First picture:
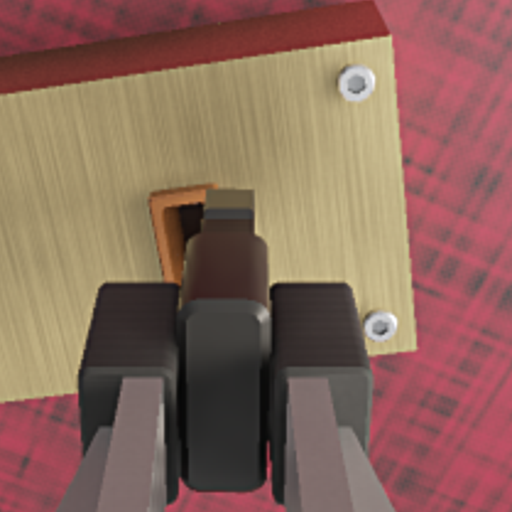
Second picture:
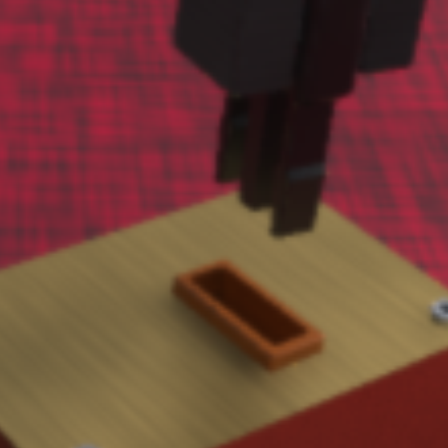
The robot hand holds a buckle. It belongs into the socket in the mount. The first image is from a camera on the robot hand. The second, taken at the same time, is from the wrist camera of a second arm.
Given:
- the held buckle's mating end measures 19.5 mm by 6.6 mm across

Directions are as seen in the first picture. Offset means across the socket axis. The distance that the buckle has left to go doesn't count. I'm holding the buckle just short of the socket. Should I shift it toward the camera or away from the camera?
I should shift it away from the camera.

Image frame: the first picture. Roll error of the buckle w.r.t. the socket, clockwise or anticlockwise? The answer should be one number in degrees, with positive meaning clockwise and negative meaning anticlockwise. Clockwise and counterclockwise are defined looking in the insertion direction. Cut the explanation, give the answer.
9

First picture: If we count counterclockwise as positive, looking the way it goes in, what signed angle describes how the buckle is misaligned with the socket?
-9°

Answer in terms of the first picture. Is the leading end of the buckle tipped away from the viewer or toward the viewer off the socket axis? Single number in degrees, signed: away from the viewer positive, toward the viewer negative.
0
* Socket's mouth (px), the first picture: x=194, y=267
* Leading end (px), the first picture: x=230, y=249
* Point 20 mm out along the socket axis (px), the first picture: x=188, y=326
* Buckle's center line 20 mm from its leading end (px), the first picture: x=227, y=312
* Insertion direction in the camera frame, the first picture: [0.02, -0.48, 0.88]
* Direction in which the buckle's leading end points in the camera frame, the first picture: [0.02, -0.48, 0.88]
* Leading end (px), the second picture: x=263, y=204
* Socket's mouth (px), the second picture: x=247, y=304
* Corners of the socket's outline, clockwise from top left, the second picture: x=186, y=277, x=223, y=264, x=311, y=332, x=273, y=347
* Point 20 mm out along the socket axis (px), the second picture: x=265, y=186
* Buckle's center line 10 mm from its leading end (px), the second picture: x=272, y=144
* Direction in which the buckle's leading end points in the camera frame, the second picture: [-0.07, 0.80, 0.60]
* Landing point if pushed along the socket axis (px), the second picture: x=253, y=269
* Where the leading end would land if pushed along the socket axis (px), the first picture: x=231, y=219
